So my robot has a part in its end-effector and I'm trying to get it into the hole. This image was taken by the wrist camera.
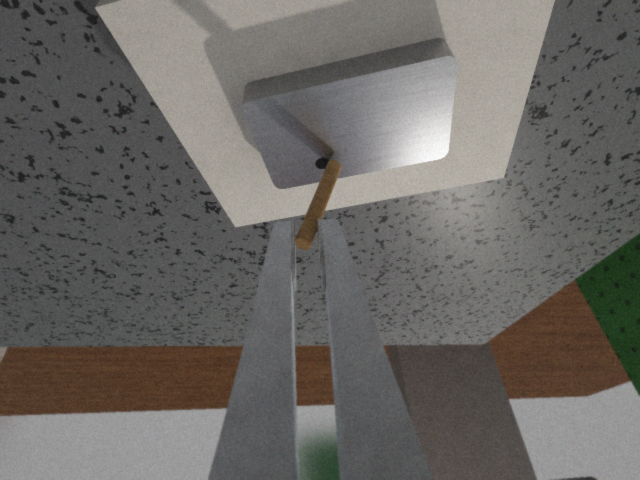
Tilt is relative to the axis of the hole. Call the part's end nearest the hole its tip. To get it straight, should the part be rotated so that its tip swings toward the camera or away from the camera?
Toward the camera
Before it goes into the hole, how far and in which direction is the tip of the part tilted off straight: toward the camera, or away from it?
4° away from the camera
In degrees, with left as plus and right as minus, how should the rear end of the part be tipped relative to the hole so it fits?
-20°
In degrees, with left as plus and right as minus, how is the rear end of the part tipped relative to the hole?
+20°
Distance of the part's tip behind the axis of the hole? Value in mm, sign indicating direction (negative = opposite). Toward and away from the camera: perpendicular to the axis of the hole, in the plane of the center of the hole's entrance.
-0.4
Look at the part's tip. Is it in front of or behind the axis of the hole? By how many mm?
0.4 mm in front
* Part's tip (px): [334, 165]
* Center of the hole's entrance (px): [322, 163]
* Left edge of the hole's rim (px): [315, 164]
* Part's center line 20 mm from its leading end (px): [318, 204]
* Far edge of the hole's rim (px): [323, 169]
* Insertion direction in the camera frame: [-0.07, -0.80, 0.60]
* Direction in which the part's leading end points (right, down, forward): [0.28, -0.75, 0.60]
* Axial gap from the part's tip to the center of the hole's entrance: 2.4 mm
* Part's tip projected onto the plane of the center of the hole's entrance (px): [333, 161]
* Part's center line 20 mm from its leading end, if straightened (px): [339, 207]
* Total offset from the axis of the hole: 4.2 mm
